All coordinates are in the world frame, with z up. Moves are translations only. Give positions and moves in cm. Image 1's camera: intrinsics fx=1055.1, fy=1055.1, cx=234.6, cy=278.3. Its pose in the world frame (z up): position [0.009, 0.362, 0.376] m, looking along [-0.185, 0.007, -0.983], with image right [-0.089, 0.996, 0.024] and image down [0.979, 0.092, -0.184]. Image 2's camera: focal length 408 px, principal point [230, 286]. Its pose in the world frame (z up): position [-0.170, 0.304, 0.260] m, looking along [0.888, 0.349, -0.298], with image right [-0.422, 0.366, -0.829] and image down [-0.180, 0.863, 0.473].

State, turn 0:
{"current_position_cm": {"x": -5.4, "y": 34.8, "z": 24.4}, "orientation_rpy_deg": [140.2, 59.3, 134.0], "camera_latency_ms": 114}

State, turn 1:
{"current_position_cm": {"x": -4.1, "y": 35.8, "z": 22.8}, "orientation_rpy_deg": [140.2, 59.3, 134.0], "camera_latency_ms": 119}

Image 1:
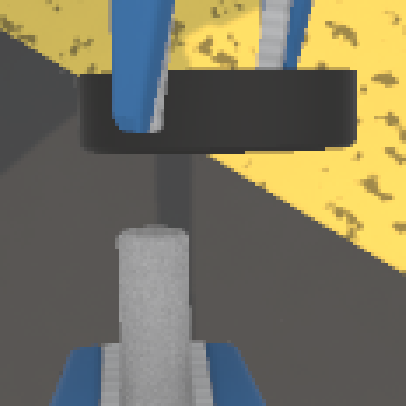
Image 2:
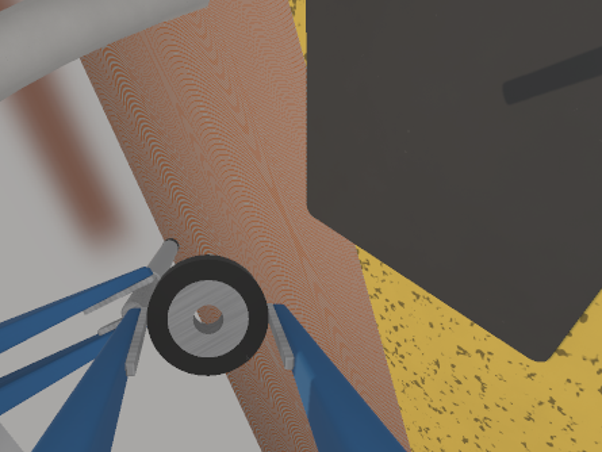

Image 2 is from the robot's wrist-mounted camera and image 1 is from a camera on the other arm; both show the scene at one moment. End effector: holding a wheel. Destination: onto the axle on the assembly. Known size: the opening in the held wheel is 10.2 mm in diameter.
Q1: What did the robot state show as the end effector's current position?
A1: {"x": -4.1, "y": 35.8, "z": 22.8}
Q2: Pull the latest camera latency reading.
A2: 119 ms
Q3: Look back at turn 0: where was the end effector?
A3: {"x": -5.4, "y": 34.8, "z": 24.4}
